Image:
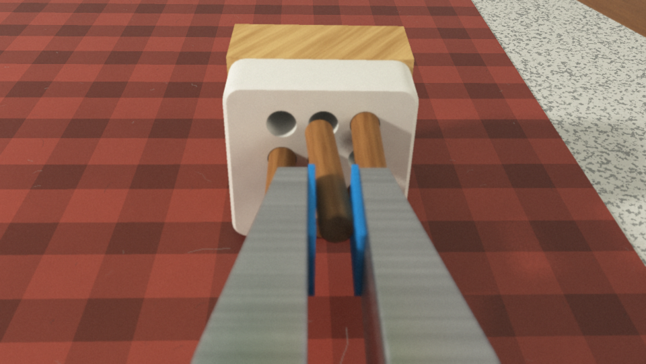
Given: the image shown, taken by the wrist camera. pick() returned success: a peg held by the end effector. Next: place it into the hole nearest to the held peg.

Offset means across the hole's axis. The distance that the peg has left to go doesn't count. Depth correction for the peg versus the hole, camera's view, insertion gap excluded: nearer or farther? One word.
nearer

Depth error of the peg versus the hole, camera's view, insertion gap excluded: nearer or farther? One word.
farther

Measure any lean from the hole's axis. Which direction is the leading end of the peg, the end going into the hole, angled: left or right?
left

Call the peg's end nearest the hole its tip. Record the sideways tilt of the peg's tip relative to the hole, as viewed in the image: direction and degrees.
Left, 4°

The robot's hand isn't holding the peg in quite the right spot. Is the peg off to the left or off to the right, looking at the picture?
It's off to the left.

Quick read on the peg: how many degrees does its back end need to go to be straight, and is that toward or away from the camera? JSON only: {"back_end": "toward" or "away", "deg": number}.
{"back_end": "away", "deg": 3}

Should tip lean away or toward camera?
toward

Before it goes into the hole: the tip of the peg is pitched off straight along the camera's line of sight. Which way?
Away from the lens
